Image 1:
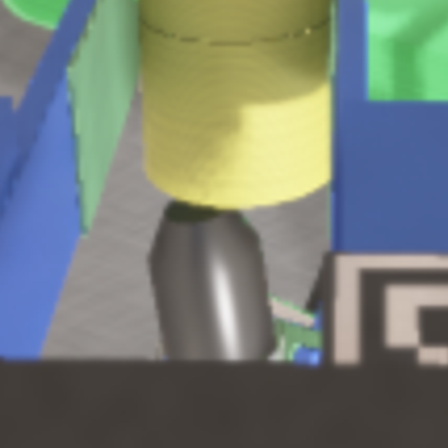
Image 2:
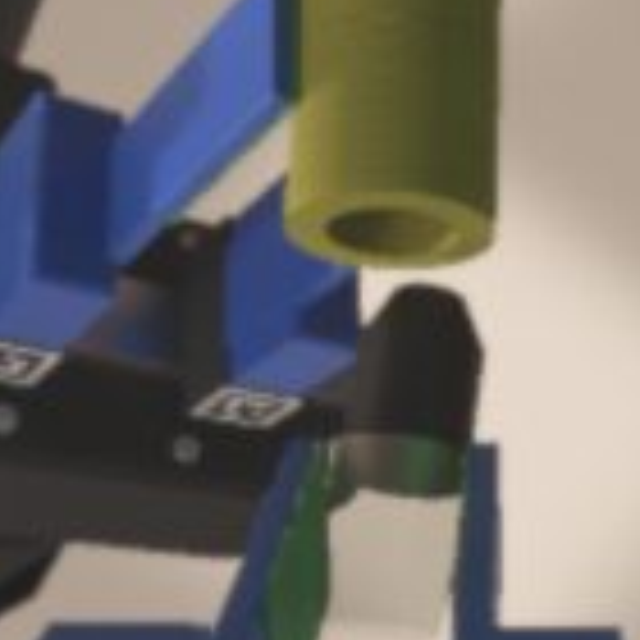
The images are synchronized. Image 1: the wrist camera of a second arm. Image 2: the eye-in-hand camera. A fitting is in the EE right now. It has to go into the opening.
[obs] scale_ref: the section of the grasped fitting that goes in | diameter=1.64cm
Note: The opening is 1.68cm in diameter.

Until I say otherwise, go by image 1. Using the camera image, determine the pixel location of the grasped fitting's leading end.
(197, 206)
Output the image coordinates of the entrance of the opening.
(241, 160)
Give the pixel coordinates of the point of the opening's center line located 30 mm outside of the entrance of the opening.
(245, 348)
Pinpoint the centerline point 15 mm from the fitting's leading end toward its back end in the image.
(212, 301)
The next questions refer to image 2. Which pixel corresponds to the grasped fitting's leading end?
(429, 297)
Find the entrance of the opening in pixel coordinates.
(391, 233)
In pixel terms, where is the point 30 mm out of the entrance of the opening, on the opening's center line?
(381, 464)
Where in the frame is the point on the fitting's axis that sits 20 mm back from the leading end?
(407, 445)
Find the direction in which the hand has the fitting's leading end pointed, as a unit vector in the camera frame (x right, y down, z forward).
[0.12, -0.94, 0.31]
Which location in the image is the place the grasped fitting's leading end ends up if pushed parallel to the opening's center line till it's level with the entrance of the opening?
(431, 245)
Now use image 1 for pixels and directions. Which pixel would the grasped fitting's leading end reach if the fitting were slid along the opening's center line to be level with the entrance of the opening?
(196, 161)
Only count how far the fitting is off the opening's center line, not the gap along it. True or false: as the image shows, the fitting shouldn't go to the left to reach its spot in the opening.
True
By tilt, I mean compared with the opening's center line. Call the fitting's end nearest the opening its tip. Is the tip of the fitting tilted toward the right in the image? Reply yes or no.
no
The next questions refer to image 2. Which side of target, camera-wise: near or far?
Far.
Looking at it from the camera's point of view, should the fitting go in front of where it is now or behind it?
front
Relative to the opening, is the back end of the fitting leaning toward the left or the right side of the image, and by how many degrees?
Toward the left side, 6 degrees
